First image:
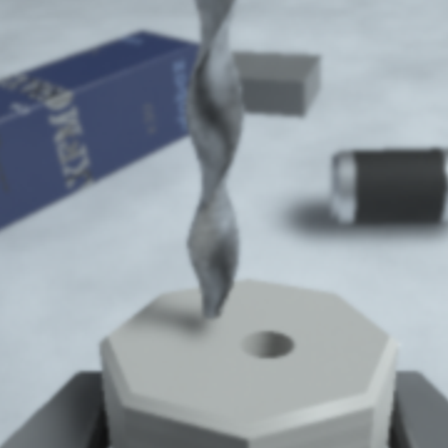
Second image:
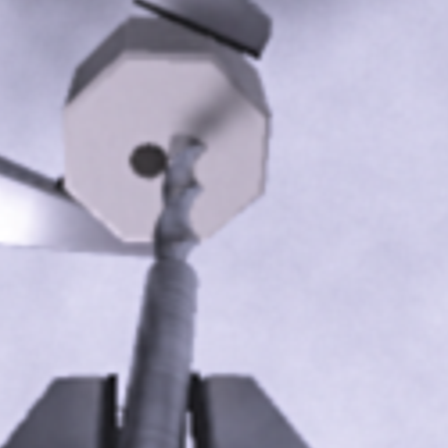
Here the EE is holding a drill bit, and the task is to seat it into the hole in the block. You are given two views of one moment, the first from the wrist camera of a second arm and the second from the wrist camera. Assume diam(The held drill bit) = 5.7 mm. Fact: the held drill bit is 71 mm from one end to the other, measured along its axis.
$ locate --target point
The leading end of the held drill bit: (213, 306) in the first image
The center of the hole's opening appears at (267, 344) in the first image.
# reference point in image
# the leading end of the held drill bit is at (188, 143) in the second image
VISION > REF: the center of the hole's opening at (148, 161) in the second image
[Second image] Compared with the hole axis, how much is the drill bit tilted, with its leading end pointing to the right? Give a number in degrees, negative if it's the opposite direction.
4

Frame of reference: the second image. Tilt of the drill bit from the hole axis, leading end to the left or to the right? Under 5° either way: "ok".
ok

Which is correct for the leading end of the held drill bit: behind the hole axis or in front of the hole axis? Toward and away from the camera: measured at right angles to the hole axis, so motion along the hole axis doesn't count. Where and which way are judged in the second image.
in front

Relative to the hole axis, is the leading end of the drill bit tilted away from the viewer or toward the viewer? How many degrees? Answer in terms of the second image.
0°
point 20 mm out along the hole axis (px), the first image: (269, 161)
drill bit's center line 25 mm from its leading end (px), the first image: (214, 75)
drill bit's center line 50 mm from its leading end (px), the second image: (165, 334)
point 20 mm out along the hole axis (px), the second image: (145, 219)
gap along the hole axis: 3 mm
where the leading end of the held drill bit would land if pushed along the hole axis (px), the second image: (188, 136)
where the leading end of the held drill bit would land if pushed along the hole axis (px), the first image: (213, 327)
